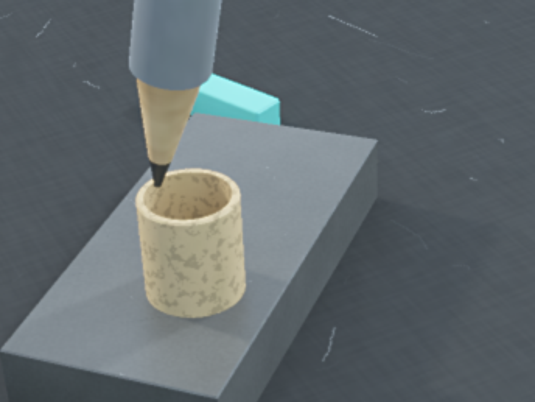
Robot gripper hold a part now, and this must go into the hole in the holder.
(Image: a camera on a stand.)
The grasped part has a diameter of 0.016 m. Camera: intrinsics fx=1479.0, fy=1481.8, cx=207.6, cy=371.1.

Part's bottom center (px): [157, 185]
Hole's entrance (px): [187, 195]
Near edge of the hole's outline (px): [190, 219]
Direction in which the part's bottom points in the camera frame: [-0.11, 0.73, 0.67]
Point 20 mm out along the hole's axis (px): [180, 108]
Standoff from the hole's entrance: 2.6 mm
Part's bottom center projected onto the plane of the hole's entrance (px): [158, 196]
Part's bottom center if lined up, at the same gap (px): [186, 184]
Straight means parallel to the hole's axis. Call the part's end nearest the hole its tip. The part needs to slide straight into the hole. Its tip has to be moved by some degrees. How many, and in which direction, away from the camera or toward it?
4.5 degrees, toward the camera.
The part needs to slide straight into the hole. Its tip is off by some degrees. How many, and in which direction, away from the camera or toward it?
4.5 degrees, away from the camera.
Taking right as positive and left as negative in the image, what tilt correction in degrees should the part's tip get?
9.9°
